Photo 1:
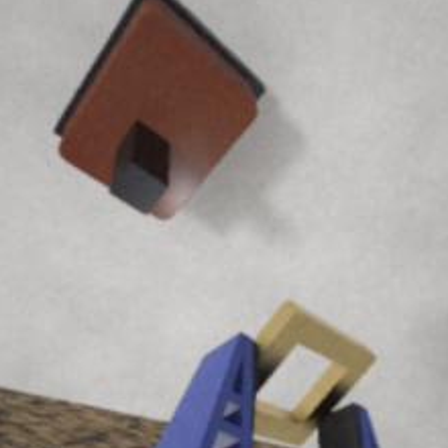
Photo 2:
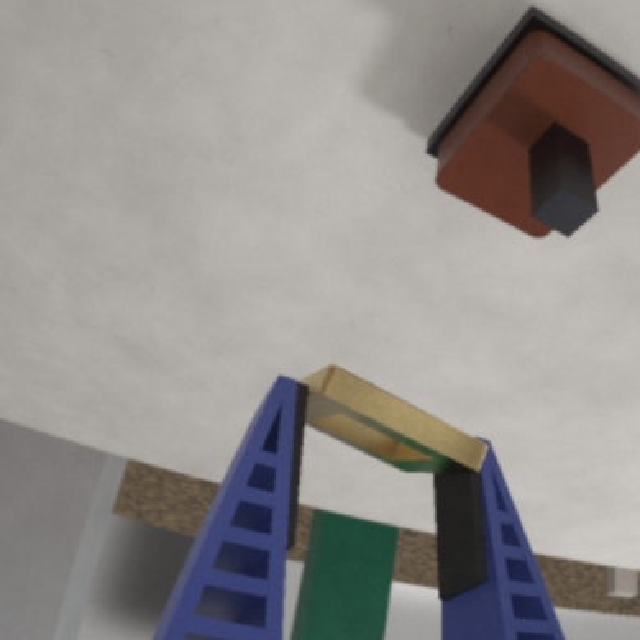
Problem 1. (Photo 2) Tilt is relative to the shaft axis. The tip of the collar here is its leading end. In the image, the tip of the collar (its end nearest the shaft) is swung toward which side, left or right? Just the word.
right
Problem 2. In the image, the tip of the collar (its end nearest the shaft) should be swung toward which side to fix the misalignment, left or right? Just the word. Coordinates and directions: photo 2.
left
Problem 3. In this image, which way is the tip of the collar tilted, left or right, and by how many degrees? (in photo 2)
Right, 15 degrees
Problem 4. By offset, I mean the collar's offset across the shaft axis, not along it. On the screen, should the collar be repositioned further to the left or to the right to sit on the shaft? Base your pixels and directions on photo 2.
It should be repositioned further to the right.
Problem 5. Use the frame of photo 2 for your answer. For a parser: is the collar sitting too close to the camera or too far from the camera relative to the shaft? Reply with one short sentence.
It is too close to the camera.
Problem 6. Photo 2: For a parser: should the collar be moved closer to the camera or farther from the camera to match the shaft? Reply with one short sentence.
It should be moved farther from the camera.
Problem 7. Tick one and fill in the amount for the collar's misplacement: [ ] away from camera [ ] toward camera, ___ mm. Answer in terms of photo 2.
Toward camera, 8 mm
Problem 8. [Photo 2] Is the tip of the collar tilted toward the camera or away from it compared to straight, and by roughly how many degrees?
Toward the camera, 11°
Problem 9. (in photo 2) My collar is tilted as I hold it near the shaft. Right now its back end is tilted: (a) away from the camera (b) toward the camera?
a
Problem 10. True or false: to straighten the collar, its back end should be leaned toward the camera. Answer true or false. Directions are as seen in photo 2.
true
